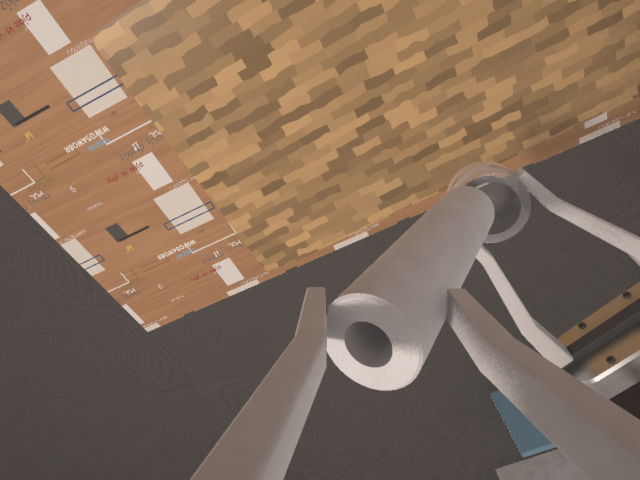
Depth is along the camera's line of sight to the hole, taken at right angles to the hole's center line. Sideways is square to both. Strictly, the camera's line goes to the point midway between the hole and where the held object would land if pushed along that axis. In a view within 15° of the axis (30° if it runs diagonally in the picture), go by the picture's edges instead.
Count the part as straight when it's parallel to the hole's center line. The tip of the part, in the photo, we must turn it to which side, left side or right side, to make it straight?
left
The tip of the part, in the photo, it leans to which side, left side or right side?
right
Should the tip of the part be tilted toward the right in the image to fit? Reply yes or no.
no
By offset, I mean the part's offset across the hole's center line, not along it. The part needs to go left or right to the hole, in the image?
Right
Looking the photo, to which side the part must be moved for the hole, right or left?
Right
